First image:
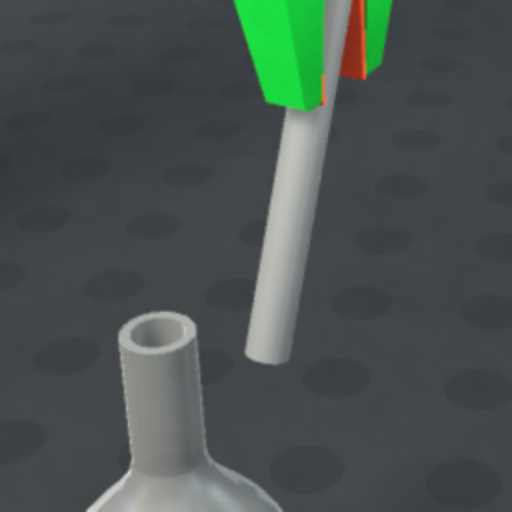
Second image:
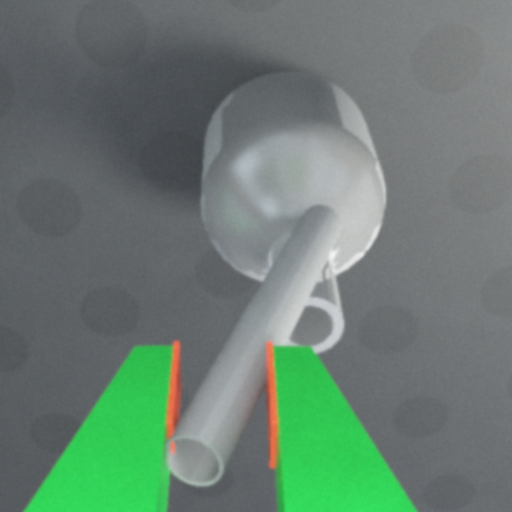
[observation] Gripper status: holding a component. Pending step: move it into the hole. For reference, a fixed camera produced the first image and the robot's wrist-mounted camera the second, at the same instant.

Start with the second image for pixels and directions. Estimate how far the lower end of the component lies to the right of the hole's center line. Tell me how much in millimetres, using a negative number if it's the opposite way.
6
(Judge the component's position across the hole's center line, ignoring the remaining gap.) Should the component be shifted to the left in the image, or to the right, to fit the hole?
It should be shifted to the left.
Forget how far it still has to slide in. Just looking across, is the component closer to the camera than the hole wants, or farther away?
closer
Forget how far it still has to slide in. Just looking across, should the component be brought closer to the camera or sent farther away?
farther away
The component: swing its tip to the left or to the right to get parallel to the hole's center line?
left
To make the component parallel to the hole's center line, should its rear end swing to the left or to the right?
right
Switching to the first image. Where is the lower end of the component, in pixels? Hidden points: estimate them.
(267, 355)
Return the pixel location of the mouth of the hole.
(157, 332)
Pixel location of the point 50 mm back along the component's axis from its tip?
(309, 109)
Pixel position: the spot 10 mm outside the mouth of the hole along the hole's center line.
(153, 291)
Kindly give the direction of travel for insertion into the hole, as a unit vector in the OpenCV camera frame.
[0.03, 0.93, 0.37]
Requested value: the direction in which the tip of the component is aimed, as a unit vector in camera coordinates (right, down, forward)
[-0.17, 0.98, 0.12]
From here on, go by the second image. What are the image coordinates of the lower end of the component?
(321, 224)
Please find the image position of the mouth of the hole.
(308, 326)
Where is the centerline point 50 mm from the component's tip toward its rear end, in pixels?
(249, 357)
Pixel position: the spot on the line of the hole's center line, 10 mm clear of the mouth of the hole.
(312, 352)
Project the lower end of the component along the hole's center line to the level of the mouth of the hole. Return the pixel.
(319, 214)
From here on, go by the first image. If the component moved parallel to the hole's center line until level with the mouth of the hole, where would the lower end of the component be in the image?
(268, 374)
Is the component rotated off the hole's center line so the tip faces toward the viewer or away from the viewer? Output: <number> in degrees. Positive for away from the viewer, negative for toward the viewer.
-13
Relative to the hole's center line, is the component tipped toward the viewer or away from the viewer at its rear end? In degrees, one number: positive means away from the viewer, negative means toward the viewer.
13
